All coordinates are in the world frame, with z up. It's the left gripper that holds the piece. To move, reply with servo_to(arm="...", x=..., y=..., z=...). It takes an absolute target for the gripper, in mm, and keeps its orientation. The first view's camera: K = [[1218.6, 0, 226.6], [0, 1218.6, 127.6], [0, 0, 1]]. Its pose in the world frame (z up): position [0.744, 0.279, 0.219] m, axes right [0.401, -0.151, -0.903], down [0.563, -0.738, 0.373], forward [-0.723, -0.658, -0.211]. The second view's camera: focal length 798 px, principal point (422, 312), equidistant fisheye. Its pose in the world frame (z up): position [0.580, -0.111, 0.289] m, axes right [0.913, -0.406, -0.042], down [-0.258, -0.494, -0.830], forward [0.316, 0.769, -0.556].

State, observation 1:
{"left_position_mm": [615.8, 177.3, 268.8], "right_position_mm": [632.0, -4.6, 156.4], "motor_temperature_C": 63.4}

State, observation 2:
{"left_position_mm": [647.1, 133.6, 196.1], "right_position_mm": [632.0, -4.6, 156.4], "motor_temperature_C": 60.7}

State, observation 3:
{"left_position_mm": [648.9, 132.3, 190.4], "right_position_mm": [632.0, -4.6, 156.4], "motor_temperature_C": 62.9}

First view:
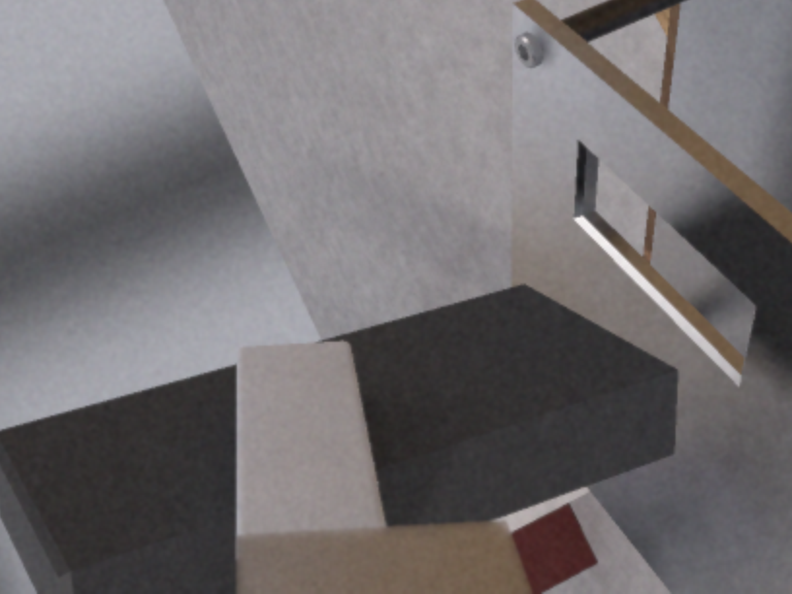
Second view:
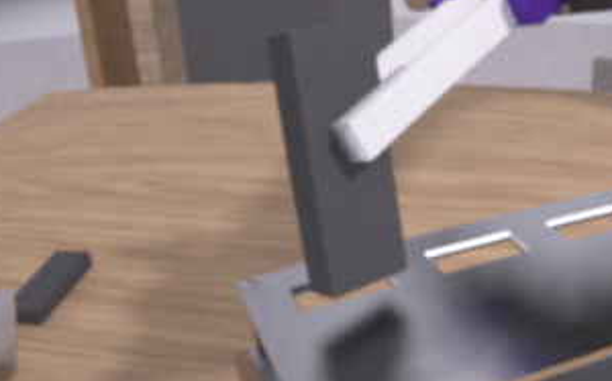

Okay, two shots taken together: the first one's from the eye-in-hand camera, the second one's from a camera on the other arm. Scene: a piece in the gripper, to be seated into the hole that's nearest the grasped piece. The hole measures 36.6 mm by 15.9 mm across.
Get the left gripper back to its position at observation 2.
servo_to(arm="left", x=647.1, y=133.6, z=196.1)
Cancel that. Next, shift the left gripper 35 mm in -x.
servo_to(arm="left", x=613.9, y=132.3, z=190.4)
